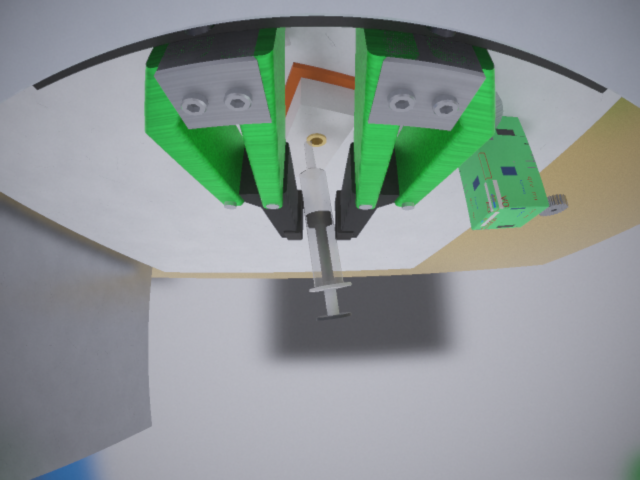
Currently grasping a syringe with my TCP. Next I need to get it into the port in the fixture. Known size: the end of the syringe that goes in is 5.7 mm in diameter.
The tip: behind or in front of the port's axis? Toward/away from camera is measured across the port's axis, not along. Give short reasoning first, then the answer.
Tip at [307, 142], port at [316, 141]
Gap along the axis ≈ 9.8 mm
Pushed straight in, it lands at [307, 129]
Its miss has a component of 11.5 px toward the viewer
Scale that way ≈ 0.96 px/mm
Offset = 11.5 / 0.96 = 12.0 mm
Final answer: In front
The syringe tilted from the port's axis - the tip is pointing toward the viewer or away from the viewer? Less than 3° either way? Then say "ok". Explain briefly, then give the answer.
If it were straight, the syringe would be seen about 54° from end-on
It's seen about 59° from end-on
Its tail end leans 59 - 54 = 5° away from the viewer, so its tip points toward the viewer
Final answer: Toward
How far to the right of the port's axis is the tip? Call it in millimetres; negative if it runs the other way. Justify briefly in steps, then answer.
Tip at [307, 142], port at [316, 141]
Gap along the axis ≈ 9.8 mm
Pushed straight in, it lands at [307, 129]
Its miss has a component of 8.8 px to the left
Scale that way ≈ 1.61 px/mm
Offset = 8.8 / 1.61 = 5.5 mm
Final answer: -5.5
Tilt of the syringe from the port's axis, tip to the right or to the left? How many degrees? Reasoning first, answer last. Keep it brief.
Tip at [307, 142]
50 mm back along its center line: [319, 223]
If it were straight, that would be at [308, 221]
The difference has a component of 11.8 px to the right
At about 1.91 px/mm, that's 11.8 / 1.91 = 6.2 mm
Its tail end leans asin(6.2 / 50) = 7° that way, so its tip points to the left
Final answer: Left, 7°
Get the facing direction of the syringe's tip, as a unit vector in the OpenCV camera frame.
[-0.14, -0.97, 0.20]
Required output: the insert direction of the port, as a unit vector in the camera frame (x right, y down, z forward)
[-0.02, -0.96, 0.29]
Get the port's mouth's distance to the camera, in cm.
19.0 cm
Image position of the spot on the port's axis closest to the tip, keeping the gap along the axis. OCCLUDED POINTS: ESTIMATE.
[316, 153]
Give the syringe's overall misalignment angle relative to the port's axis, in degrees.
9°
